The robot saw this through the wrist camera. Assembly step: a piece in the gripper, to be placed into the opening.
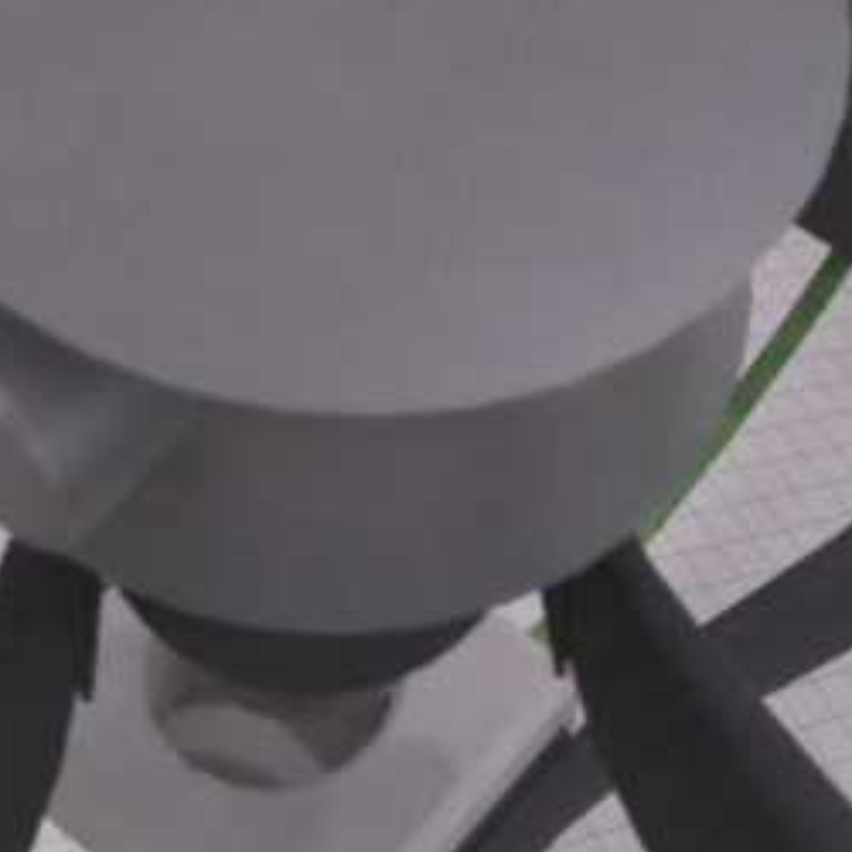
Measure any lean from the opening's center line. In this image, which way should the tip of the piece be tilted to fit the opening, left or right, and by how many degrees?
Right, 2 degrees
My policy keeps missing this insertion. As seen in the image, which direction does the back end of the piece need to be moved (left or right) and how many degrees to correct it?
Left, 2 degrees
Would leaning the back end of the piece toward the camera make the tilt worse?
Yes
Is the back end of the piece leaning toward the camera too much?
Yes
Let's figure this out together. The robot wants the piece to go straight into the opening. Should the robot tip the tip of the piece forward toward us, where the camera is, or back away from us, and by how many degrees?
Forward toward us, 3 degrees.
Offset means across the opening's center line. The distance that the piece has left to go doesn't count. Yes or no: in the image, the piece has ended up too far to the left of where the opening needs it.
No
